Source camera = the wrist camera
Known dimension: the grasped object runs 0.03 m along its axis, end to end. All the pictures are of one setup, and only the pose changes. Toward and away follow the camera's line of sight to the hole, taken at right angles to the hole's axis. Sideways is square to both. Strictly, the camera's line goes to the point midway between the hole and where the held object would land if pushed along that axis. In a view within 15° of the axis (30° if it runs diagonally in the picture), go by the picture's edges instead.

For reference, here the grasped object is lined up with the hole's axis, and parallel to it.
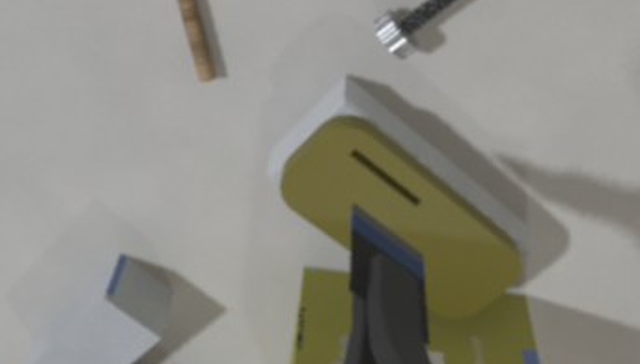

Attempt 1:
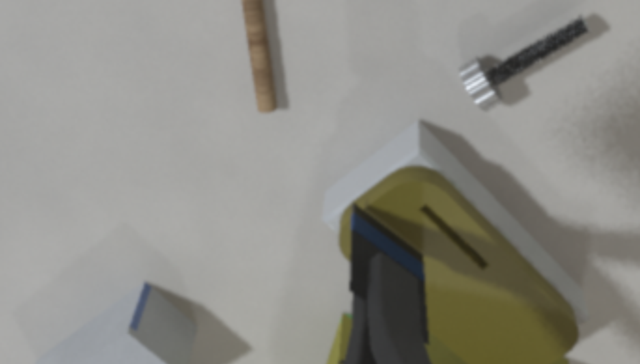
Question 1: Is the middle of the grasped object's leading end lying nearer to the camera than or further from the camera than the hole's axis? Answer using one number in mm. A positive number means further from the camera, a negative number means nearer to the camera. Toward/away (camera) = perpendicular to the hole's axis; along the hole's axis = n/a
-4
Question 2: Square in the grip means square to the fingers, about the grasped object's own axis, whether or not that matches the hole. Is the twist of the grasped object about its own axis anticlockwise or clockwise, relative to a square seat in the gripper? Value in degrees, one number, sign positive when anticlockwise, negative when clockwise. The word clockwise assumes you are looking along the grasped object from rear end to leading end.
0
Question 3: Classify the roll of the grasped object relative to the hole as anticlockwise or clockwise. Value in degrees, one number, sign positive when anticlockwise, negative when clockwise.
5
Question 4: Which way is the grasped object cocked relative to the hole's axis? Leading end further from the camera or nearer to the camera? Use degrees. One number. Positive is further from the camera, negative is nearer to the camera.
0
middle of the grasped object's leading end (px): (388, 230)

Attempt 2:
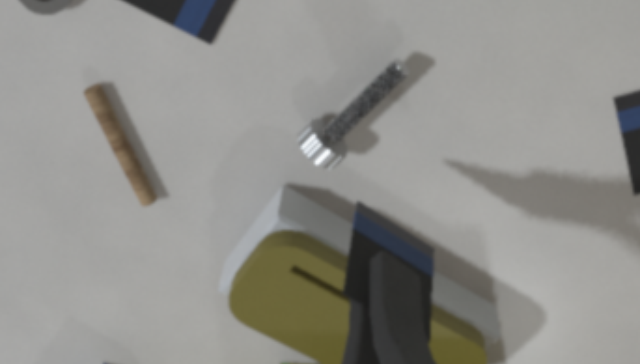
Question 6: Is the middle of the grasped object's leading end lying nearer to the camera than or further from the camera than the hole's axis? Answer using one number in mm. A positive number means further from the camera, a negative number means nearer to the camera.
-22
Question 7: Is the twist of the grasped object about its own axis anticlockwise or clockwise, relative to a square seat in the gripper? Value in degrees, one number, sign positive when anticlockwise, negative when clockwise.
6
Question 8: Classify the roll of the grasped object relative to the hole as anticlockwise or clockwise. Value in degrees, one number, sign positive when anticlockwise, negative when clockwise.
-1
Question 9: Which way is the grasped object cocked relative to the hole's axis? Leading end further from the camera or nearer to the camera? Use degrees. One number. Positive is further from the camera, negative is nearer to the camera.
-3
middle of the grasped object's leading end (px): (396, 225)

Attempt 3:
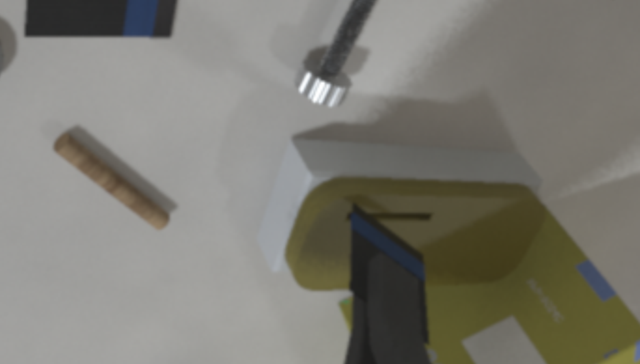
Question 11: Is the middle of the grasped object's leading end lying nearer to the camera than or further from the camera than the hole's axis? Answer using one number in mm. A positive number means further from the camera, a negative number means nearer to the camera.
-2
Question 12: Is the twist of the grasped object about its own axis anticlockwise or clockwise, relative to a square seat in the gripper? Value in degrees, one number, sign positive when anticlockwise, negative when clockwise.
0
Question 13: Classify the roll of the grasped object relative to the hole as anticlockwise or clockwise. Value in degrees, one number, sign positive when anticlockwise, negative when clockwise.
-23
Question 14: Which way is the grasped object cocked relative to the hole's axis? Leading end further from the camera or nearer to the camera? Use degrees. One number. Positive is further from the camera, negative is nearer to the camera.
18
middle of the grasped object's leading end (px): (388, 230)

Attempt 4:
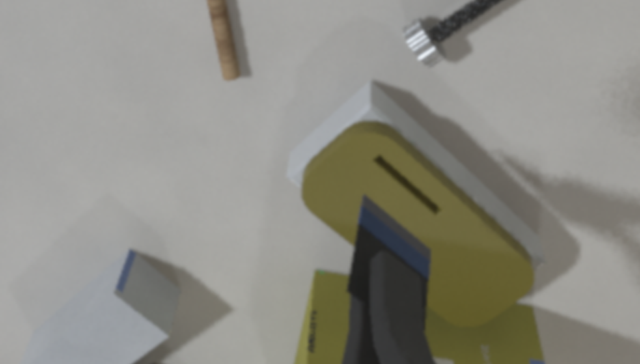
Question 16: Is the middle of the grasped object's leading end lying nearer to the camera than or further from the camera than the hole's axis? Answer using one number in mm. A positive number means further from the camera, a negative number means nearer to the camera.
-4
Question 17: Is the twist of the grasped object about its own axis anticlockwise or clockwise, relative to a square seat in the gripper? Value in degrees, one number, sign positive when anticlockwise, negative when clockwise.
-3
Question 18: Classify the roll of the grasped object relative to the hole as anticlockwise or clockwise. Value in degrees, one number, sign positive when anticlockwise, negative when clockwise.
0
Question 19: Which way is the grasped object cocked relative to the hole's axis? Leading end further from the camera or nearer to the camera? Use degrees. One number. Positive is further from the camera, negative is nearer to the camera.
-5
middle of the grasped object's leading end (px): (397, 223)
